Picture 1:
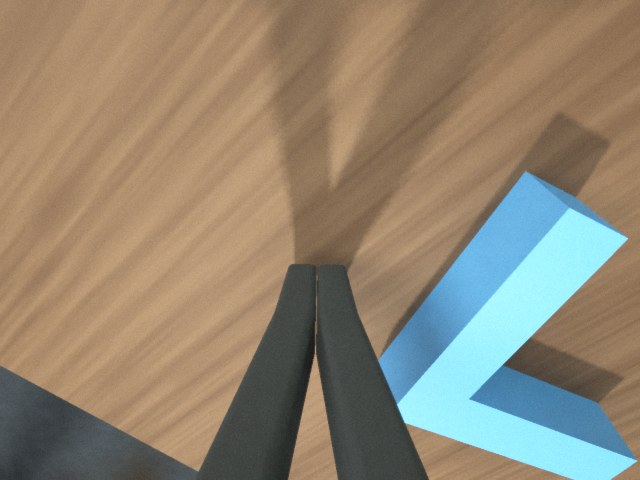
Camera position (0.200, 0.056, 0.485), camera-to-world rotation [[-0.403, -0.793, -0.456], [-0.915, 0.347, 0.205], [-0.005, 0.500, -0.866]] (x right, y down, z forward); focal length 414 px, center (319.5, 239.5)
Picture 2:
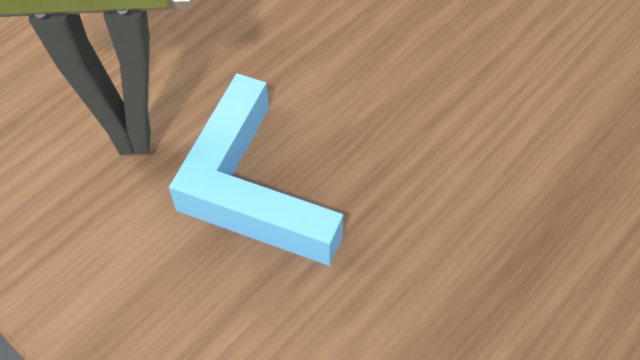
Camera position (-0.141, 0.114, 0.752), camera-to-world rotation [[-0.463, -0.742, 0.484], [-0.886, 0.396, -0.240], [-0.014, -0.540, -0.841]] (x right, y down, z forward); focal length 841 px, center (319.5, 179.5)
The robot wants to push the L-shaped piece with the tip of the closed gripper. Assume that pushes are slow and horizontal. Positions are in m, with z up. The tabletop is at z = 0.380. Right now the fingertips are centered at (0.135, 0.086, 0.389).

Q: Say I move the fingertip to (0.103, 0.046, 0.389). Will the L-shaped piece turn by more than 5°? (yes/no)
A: yes

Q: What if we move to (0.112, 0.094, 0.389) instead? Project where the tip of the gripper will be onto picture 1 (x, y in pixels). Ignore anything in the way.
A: (324, 350)
